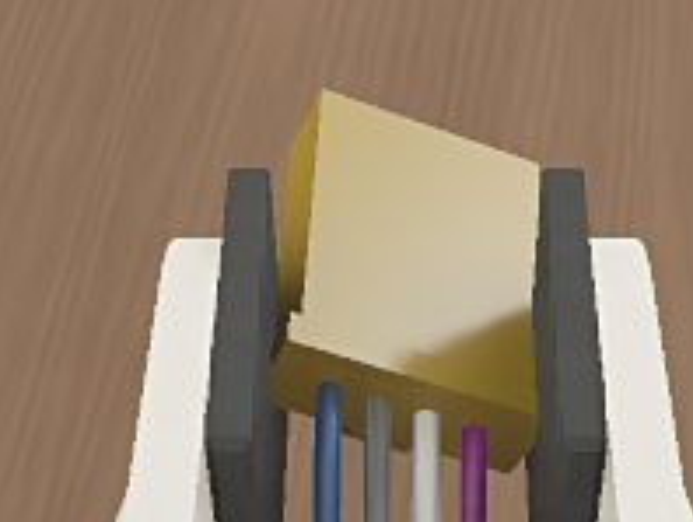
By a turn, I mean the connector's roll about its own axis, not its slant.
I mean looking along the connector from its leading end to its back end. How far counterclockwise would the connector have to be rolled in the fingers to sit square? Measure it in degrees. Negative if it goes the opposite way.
-24

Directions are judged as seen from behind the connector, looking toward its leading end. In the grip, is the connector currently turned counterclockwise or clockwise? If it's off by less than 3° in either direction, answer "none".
Clockwise
